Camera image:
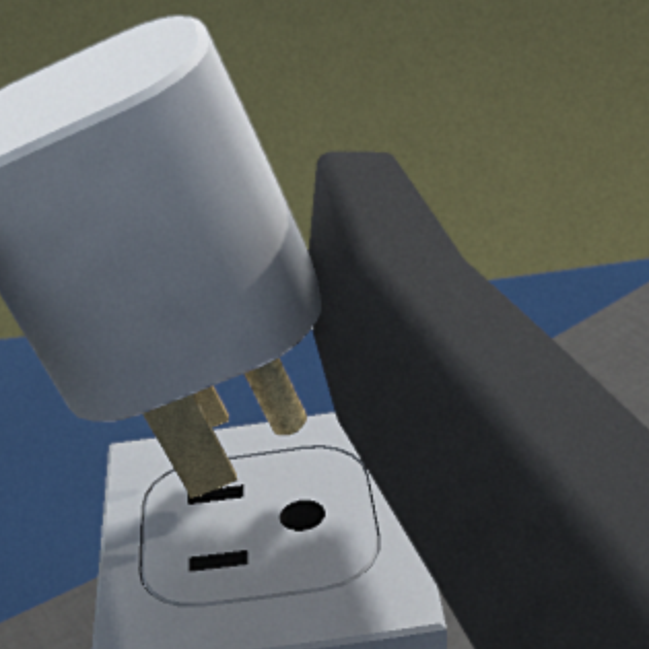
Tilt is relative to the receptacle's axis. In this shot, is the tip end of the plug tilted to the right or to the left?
It's tilted to the right.
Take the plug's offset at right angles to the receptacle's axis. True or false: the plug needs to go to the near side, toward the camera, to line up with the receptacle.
True
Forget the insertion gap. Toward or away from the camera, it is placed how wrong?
Too far away from the camera
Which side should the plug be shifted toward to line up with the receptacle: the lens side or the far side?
the lens side
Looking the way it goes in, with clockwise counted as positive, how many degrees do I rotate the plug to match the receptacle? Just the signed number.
+3.3
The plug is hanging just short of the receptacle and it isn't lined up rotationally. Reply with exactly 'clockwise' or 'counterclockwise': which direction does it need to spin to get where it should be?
clockwise
